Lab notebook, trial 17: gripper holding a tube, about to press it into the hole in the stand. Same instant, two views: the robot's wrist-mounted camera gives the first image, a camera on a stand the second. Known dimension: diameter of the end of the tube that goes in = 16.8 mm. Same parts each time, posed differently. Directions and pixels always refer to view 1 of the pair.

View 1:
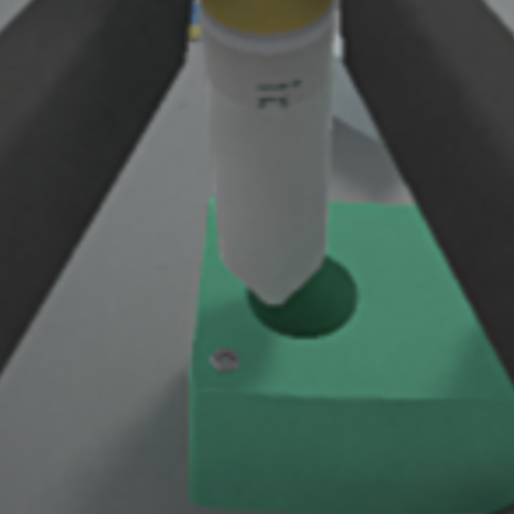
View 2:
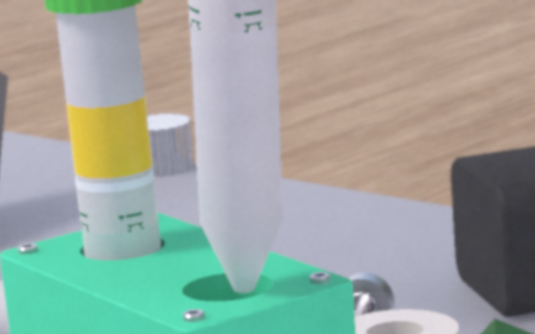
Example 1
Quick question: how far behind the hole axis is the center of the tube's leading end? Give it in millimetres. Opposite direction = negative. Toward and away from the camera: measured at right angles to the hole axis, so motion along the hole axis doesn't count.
-1
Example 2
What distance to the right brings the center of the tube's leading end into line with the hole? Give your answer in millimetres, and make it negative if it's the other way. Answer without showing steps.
+5
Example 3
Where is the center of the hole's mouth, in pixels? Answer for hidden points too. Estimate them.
(302,293)
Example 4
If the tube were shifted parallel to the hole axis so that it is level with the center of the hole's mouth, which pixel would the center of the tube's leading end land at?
(274,295)

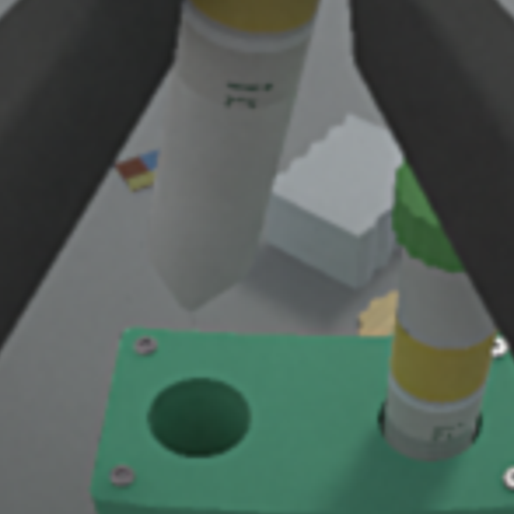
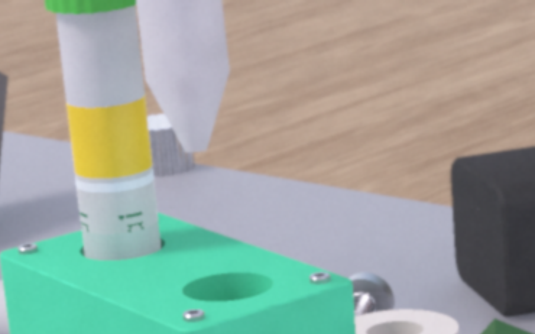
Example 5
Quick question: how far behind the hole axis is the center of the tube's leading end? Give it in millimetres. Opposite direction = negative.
+4
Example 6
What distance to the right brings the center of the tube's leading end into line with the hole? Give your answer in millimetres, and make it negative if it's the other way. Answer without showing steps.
-1
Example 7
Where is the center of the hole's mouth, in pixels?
(199,417)
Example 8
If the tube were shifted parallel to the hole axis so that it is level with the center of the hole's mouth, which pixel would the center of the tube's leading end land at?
(200,397)

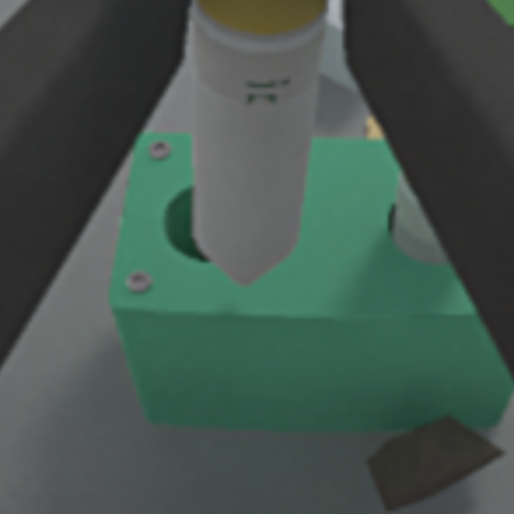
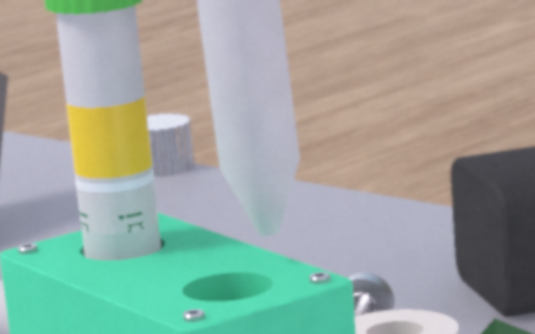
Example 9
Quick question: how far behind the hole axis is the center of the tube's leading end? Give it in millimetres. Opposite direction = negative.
-17
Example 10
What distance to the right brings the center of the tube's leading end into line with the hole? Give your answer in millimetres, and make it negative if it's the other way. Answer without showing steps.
-4
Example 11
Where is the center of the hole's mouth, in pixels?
(213,220)
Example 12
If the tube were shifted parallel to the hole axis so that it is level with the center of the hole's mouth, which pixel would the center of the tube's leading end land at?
(245,293)
